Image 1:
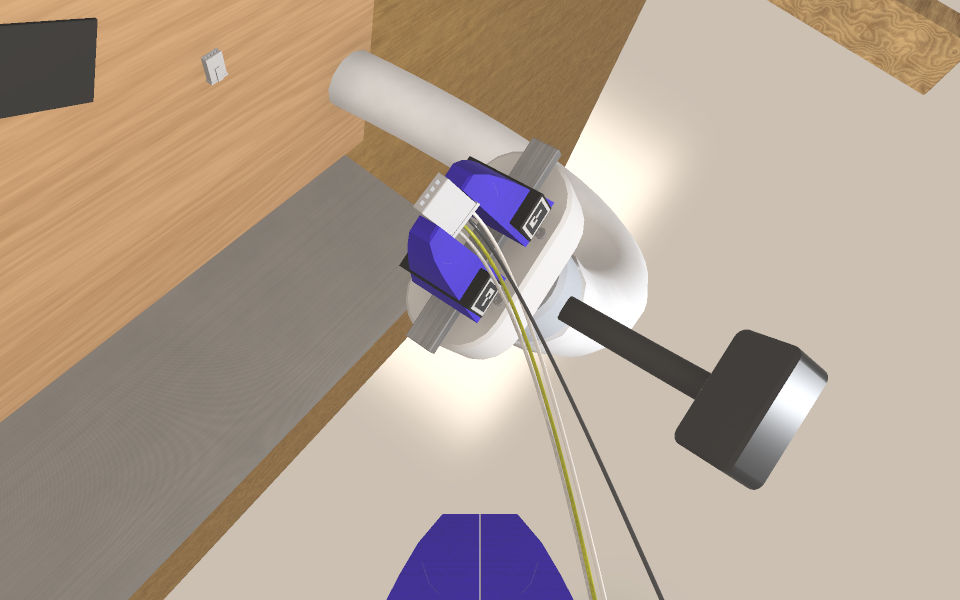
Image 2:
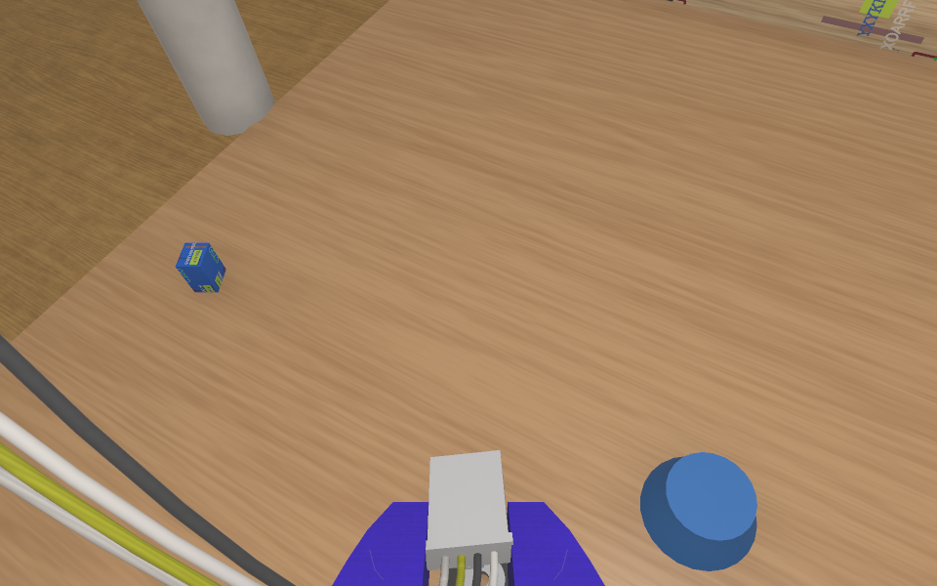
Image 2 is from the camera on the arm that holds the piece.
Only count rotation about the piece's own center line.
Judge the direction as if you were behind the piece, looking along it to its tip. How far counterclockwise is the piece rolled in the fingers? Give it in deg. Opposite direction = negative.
7

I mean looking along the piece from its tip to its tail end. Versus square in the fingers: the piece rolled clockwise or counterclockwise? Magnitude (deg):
clockwise, 7°

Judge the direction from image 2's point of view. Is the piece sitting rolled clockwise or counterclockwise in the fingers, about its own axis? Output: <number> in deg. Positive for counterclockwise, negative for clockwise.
7
